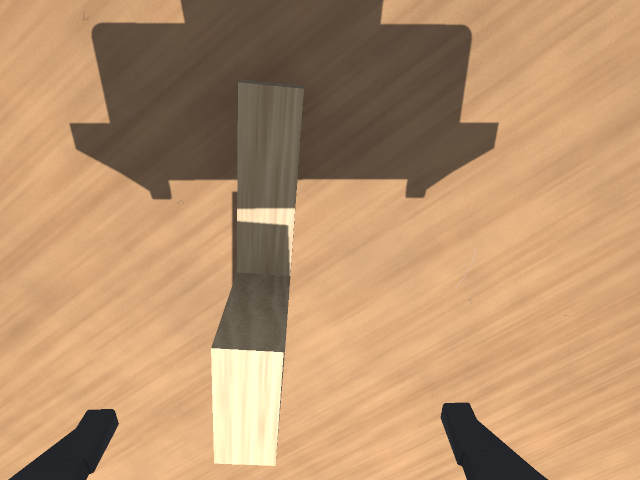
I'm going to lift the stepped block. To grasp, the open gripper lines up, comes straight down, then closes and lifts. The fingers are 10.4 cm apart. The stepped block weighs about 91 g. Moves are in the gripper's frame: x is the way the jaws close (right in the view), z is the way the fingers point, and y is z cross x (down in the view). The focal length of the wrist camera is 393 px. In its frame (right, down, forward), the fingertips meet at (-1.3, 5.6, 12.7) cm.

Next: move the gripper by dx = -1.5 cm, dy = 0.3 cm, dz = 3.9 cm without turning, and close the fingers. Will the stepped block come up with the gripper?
Yes

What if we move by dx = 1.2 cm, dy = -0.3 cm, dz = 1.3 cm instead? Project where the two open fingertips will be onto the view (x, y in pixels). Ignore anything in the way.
(168, 377) and (465, 372)

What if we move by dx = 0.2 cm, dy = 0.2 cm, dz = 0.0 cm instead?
(125, 421) and (446, 415)
